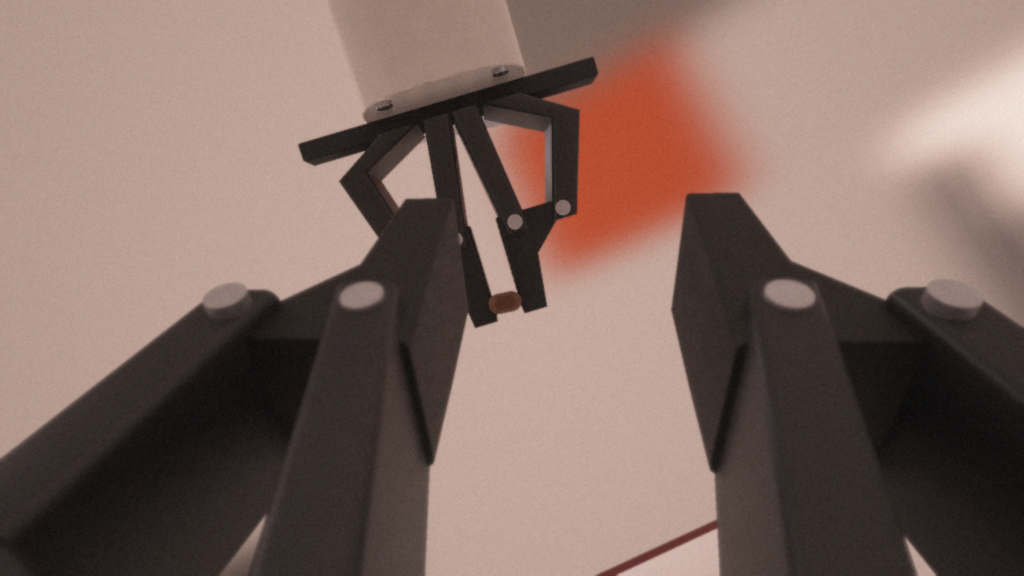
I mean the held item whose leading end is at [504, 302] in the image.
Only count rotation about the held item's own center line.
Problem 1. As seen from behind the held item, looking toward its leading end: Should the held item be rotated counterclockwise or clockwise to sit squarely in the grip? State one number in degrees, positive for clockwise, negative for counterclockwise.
5
